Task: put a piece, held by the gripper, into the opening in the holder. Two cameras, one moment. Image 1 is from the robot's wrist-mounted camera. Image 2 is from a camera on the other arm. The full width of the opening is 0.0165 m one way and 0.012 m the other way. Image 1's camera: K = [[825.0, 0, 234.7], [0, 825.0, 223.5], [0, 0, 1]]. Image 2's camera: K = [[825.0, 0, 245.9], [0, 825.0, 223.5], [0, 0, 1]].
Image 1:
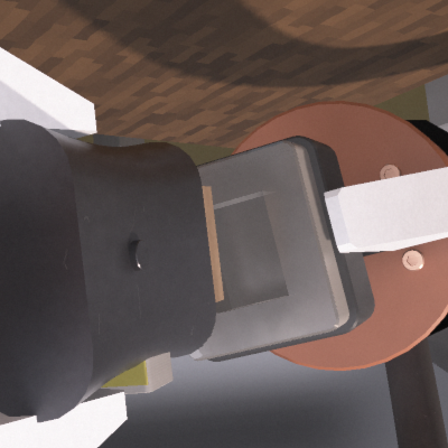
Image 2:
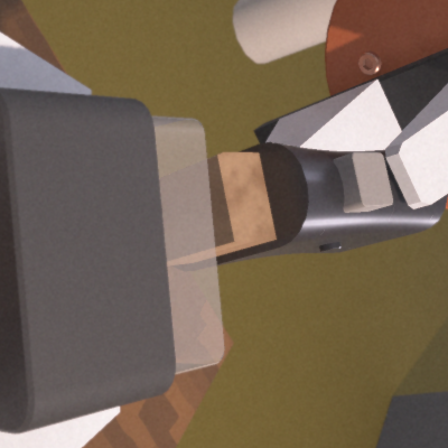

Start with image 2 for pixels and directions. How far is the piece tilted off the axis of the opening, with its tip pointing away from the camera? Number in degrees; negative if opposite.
1.3
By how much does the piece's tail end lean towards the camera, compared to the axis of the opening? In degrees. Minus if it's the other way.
1.3
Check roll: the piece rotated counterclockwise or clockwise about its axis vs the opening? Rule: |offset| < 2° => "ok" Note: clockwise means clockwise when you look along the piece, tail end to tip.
Clockwise
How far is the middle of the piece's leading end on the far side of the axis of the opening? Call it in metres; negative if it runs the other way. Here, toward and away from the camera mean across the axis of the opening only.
0.0025
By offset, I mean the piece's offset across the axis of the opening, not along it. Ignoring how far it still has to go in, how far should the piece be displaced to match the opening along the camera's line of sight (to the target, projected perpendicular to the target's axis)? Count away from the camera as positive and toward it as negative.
-2.5 mm
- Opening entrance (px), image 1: (239, 252)
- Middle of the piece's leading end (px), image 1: (182, 246)
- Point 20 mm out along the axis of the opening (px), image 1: (190, 259)
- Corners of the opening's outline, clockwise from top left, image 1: (191, 211), (262, 190), (289, 296), (216, 313)
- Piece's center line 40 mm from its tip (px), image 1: (23, 270)
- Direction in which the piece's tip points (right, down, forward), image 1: [0.32, -0.03, 0.95]
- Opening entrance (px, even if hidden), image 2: (122, 248)
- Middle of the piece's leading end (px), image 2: (185, 212)
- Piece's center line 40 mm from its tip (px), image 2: (366, 202)
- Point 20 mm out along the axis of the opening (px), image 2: (241, 237)
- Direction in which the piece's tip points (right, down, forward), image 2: [-0.68, 0.05, -0.73]
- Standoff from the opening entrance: 0.0126 m
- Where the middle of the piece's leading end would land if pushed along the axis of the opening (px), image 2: (106, 216)
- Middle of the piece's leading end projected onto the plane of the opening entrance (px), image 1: (213, 243)
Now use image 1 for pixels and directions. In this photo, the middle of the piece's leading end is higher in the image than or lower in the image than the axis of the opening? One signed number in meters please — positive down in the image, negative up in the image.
-0.0018
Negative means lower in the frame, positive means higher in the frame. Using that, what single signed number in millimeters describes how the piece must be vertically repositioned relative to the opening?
-1.8 mm
